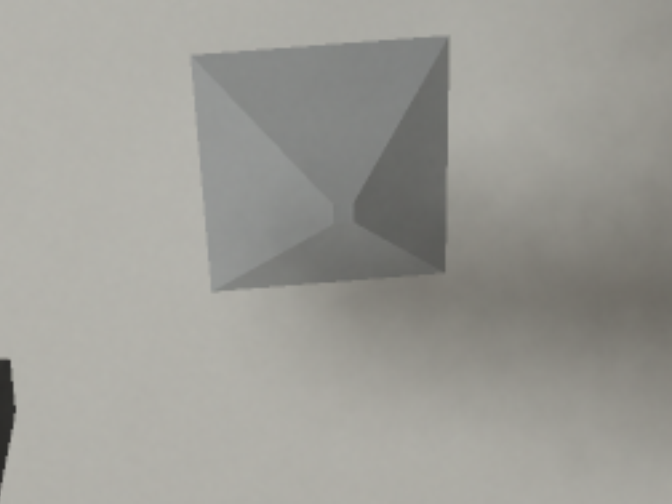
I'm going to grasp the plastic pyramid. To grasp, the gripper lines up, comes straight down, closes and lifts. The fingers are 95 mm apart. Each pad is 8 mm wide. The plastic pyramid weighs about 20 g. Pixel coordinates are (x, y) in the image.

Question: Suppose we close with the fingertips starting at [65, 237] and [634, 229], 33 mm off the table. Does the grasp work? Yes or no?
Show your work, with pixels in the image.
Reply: Way in: clear.
Between the pads: nothing. They close 7 mm short of it.
Answer: No
